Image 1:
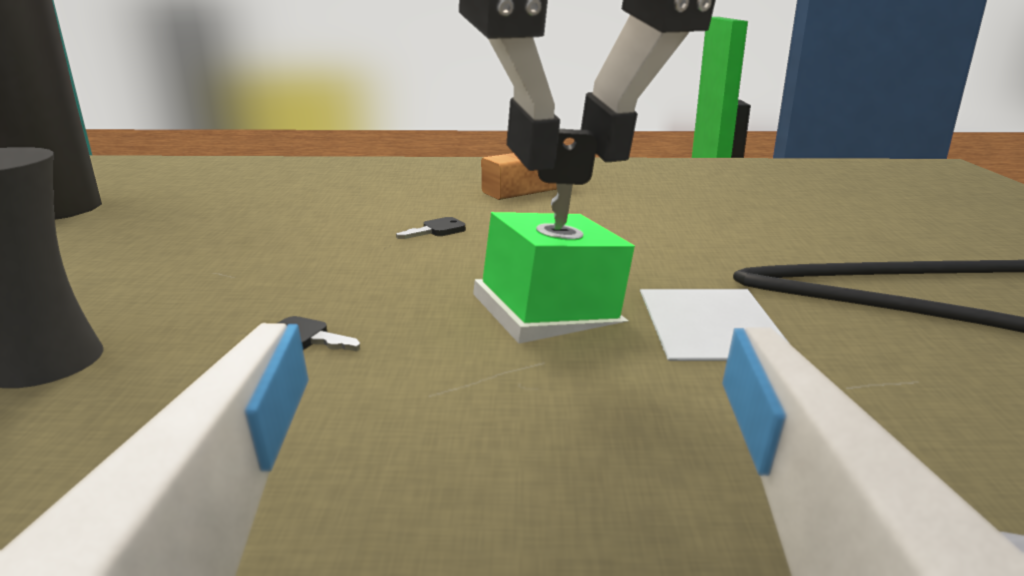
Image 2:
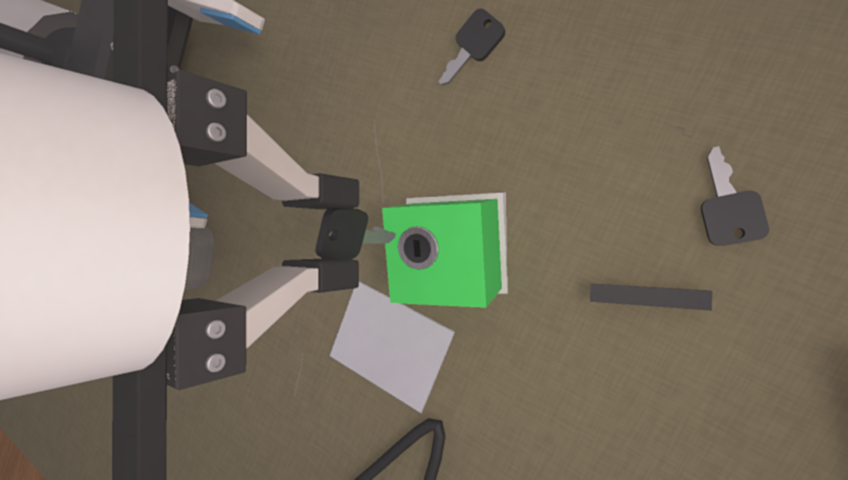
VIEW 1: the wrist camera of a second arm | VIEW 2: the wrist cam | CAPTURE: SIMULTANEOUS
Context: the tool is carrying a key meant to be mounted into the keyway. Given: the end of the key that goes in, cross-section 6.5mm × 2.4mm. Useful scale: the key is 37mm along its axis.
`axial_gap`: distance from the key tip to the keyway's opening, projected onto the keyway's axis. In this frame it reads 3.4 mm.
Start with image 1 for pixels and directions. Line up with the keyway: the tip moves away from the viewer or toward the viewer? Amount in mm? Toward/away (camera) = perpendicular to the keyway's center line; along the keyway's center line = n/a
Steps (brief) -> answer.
Image 1: tip at [556, 227], keyway at [560, 230]
Image 2: tip at [393, 234], keyway at [417, 248]
Let g be the gap along the axis, d the offset away from image 1's camera, and s the offset to the right in image 1
s ≈ -1.3 mm
In image 1 it looks 0.6 mm out along the axis: 0.97 g + 0.25 d = 0.6
In image 2 it looks -9.0 mm across the axis (down is positive): 0.76 d + 0.64 s = -9.0
Solving: g = 3.4 mm, d = -10.7 mm
So: away, 10.7 mm

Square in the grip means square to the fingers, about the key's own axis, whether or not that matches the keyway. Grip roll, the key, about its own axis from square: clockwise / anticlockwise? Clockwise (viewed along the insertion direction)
clockwise

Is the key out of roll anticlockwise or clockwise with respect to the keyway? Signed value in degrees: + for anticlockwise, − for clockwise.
-20

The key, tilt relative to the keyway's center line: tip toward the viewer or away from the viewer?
away

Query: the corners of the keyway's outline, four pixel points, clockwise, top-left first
[550, 228], [566, 228], [570, 231], [553, 231]

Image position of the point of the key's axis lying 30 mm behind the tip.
[567, 151]

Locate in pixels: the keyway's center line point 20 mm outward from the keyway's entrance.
[568, 178]

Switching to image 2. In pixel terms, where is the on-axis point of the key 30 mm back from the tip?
[338, 233]

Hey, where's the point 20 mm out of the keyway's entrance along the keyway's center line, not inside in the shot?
[395, 257]

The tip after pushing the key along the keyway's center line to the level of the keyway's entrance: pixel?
[397, 233]

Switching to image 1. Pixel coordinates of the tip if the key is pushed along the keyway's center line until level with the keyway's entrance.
[555, 236]

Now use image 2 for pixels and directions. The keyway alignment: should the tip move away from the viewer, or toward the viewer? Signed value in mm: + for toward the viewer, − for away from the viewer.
+6.3
